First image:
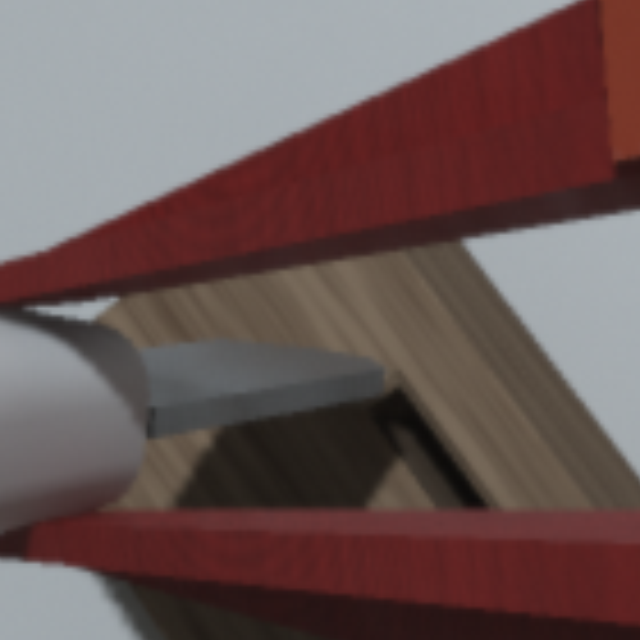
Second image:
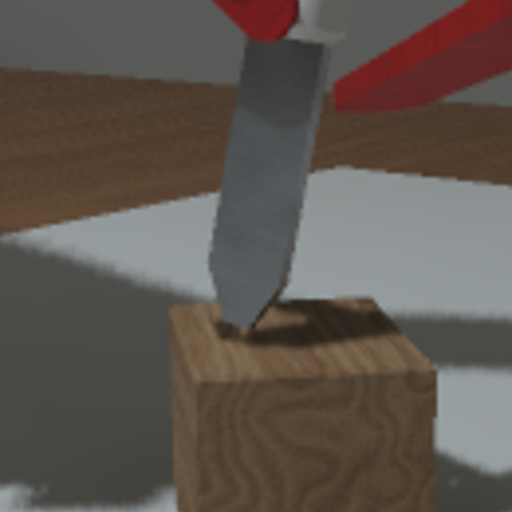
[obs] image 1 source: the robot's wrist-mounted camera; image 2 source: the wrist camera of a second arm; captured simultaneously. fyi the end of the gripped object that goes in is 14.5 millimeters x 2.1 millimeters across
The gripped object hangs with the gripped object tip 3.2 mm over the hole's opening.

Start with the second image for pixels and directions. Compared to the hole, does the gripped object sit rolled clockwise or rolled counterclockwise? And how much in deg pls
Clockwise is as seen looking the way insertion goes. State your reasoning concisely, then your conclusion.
Across its leading end, its midline runs from (226, 320) to (250, 329)
Matched to the hole, that would run from (236, 321) to (240, 328)
So it's rolled about 43° counterclockwise
Final answer: Counterclockwise, 43°
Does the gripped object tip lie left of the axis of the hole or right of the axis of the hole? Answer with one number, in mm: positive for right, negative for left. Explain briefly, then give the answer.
Leading end at (238, 324), hole at (229, 326)
Gap along the axis ≈ 3.2 mm
Pushed straight in, it lands at (238, 344)
Its miss has a component of 8.4 px right
Scale that way ≈ 6.3 px/mm
Offset = 8.4 / 6.3 = 1.3 mm
Final answer: 1.3
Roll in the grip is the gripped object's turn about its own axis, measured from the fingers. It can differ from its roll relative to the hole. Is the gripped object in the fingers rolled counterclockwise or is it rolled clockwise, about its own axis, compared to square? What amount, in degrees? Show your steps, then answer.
Across its leading end, its midline runs from (226, 320) to (250, 329)
Square in the fingers, that would run from (224, 321) to (252, 328)
So it's rolled about 14° clockwise
Final answer: Clockwise, 14°
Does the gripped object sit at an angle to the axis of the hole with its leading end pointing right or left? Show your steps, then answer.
Leading end at (238, 324)
30 mm back along its center line: (272, 133)
If it were straight, that would be at (234, 130)
The difference has a component of 38.3 px right
At about 6.66 px/mm, that's 38.3 / 6.66 = 5.8 mm
Its back end leans asin(5.8 / 30) = 11° that way, so its leading end points left
Final answer: Left
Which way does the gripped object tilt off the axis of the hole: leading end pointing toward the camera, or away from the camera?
Toward
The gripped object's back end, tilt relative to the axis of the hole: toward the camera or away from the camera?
Away
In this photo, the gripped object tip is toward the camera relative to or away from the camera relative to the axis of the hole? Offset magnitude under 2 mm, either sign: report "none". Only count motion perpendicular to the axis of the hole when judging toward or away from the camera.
Toward
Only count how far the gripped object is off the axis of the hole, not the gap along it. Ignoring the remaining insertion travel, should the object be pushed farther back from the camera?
Yes.
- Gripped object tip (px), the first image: (343, 359)
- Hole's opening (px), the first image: (436, 474)
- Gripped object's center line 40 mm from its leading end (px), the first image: (93, 399)
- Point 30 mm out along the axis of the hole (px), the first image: (328, 464)
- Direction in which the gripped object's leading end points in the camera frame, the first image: [0.55, -0.10, 0.83]
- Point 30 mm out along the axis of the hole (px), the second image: (226, 141)
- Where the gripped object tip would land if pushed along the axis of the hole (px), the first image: (354, 361)
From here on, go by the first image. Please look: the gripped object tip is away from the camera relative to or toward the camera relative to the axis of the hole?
Away
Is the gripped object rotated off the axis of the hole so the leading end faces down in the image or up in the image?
Up
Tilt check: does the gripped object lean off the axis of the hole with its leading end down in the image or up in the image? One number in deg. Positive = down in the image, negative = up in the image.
-9
